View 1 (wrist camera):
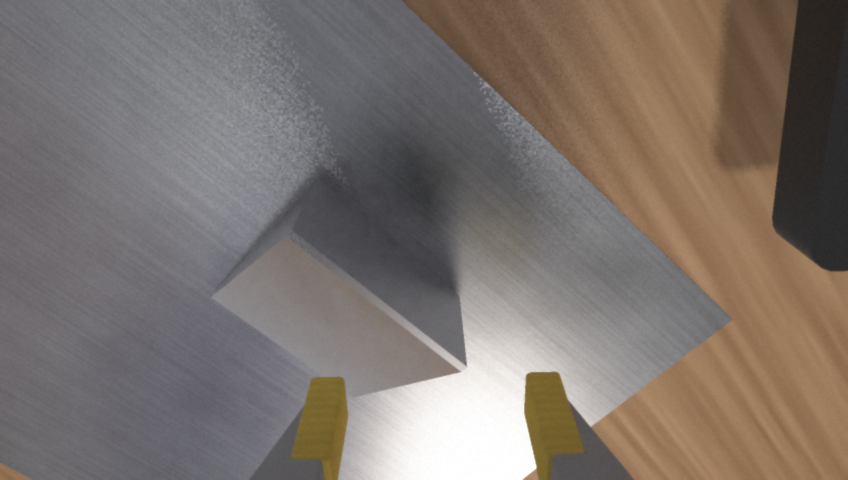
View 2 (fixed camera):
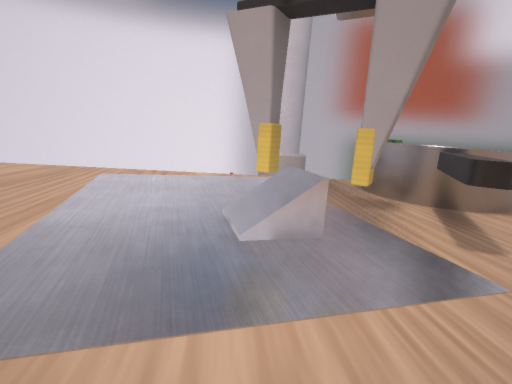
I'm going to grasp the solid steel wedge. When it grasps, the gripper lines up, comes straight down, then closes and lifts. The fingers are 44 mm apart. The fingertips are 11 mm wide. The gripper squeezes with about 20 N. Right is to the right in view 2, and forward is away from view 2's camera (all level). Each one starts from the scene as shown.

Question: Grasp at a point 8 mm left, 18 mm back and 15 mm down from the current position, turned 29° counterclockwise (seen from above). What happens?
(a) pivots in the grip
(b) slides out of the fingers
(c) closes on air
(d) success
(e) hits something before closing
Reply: c

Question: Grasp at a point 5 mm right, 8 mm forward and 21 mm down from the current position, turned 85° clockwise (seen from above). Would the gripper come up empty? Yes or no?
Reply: Yes

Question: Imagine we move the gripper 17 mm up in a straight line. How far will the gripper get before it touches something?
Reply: All the way

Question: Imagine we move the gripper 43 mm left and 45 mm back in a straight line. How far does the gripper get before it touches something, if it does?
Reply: All the way
